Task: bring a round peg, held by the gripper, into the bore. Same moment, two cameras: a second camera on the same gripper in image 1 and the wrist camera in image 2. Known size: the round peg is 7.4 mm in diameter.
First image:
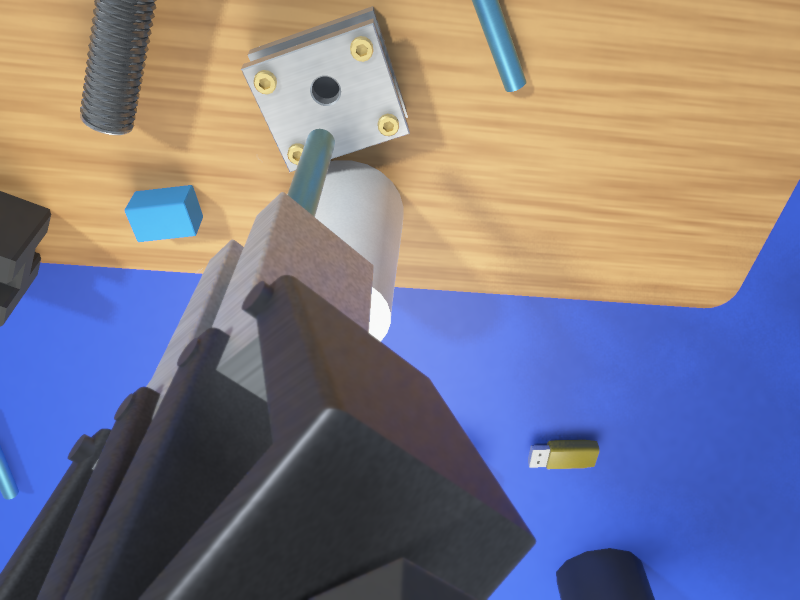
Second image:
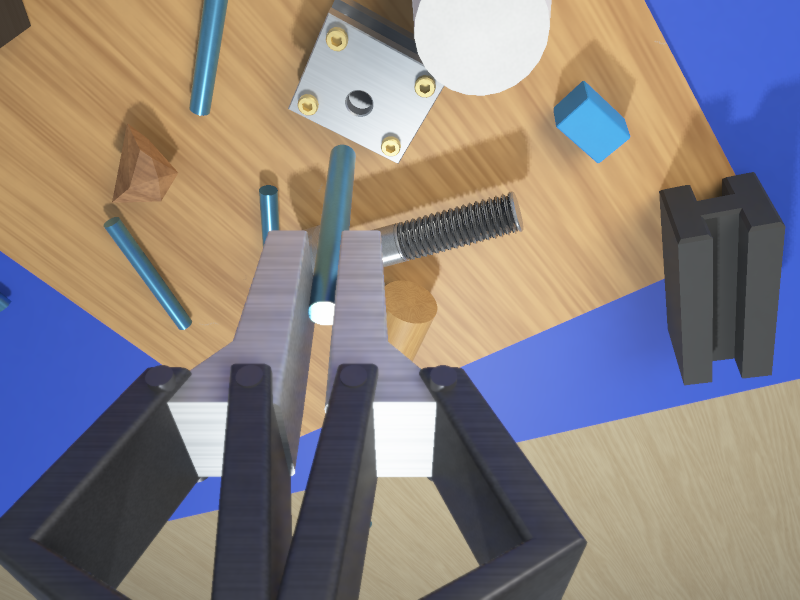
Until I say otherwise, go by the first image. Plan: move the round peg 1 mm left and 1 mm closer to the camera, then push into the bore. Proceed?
Not yet. Tilt the round peg's rear end 4.7° right and 3.4° closer to the camera, pivoting on its leading end. Then make that move, and guide it straight in.
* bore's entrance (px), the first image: (325, 91)
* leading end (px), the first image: (321, 141)
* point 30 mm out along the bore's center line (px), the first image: (320, 131)
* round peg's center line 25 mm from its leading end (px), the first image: (305, 191)
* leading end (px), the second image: (342, 155)
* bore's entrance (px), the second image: (359, 103)
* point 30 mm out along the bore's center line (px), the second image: (344, 150)
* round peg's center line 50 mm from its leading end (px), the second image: (329, 273)
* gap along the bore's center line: 35 mm
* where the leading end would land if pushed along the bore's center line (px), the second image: (359, 101)
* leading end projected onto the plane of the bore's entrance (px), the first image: (327, 93)
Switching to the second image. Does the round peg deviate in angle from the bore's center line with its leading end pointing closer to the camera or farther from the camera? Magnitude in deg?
closer, 0.2°
